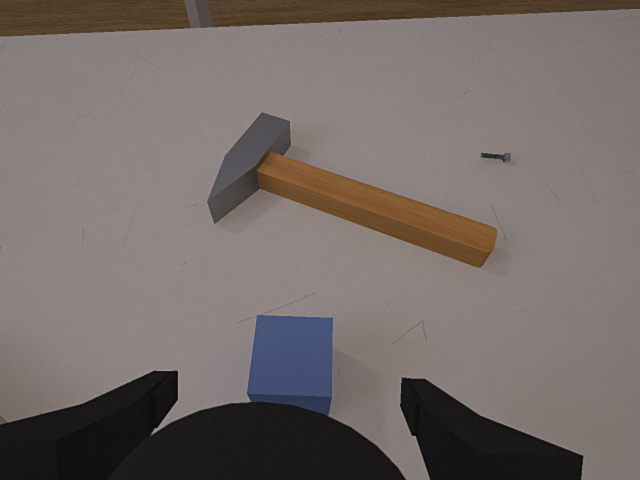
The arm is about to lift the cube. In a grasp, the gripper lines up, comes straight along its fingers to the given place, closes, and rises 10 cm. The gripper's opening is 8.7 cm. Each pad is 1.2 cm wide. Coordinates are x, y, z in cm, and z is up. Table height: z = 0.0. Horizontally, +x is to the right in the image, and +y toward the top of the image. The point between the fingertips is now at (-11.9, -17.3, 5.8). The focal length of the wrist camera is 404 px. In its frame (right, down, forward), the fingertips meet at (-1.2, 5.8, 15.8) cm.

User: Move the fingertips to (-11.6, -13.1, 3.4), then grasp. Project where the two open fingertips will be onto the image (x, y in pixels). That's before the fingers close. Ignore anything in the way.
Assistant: (214, 312) and (388, 317)

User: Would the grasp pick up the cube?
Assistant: Yes
